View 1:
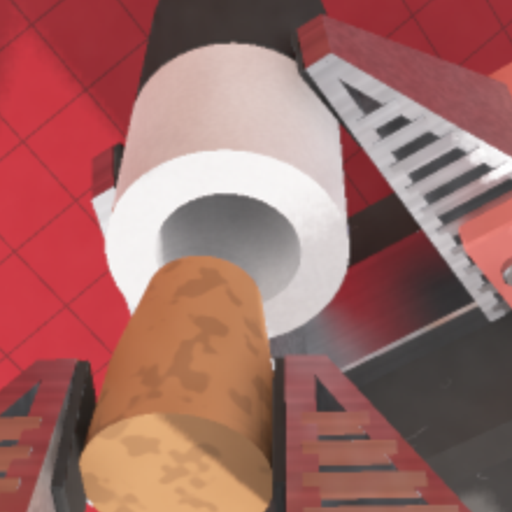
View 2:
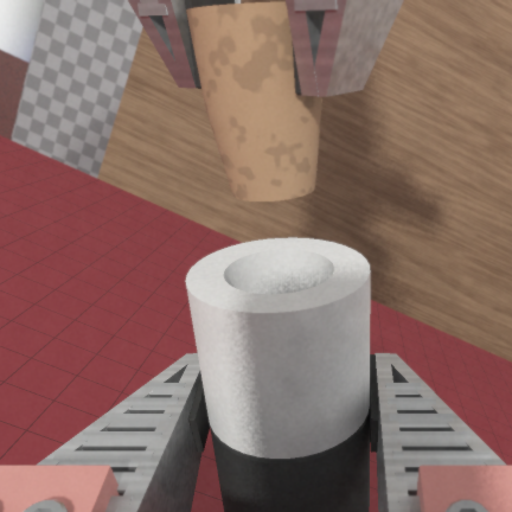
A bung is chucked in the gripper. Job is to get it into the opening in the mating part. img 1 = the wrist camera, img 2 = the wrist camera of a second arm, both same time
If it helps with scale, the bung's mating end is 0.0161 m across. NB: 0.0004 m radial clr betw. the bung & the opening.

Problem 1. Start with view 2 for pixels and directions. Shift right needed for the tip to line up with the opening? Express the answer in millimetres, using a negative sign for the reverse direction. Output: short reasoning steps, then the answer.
Tip at (274, 190), opening at (279, 269)
Gap along the axis ≈ 11.5 mm
Pushed straight in, it lands at (280, 261)
Its miss has a component of 1.2 px right
Scale that way ≈ 6.45 px/mm
Offset = 1.2 / 6.45 = 0.2 mm
Answer: -0.2
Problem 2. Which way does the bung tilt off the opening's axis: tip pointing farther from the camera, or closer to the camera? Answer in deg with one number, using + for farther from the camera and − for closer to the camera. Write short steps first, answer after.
If it were straight, the bung would be seen about 75° from end-on
It's seen about 76° from end-on
Its back end leans 76 - 75 = 1° farther from the camera, so its tip points closer to the camera
Answer: -1
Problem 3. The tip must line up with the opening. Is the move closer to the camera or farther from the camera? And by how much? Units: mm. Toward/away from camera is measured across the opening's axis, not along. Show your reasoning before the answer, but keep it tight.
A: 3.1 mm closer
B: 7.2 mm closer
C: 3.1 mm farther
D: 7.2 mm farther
View 2: tip at (274, 190), opening at (279, 269)
View 1: tip at (203, 301), opening at (228, 253)
Let g be the gap along the axis, d the offset away from view 2's camera, and s the offset to the right in view 2
s ≈ 0.2 mm
In view 2 it looks 11.8 mm out along the axis: 0.92 g + 0.4 d = 11.8
In view 1 it looks 5.2 mm out along the axis: 0.61 g - 0.54 d - 0.58 s = 5.2
Solving: g = 11.5 mm, d = 3.1 mm
Answer: A
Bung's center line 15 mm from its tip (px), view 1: (187, 405)
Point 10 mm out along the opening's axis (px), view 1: (224, 310)
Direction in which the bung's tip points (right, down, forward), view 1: [0.03, -0.62, 0.79]
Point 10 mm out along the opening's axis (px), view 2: (274, 206)
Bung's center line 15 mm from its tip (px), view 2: (262, 82)
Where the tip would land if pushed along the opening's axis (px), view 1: (209, 236)
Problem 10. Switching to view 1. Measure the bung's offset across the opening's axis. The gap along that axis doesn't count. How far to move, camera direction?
2.3 mm away from the camera.
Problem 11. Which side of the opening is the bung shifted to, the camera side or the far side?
The camera side, 2.3 mm.
